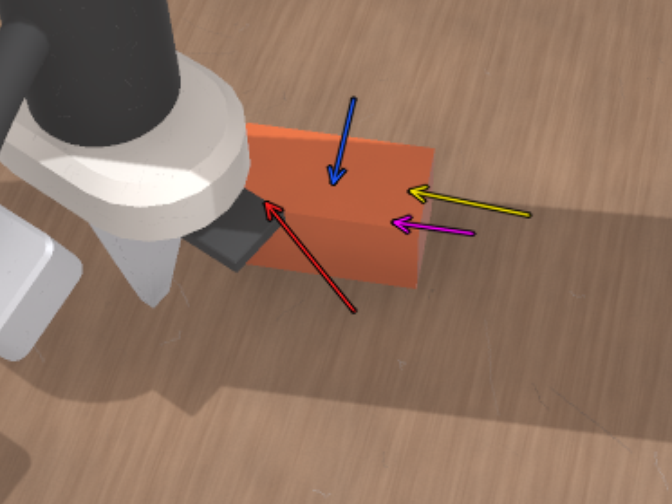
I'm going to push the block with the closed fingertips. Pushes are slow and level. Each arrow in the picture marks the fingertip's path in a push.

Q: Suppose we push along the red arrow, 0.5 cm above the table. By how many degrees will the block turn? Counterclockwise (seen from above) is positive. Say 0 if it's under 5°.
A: -34
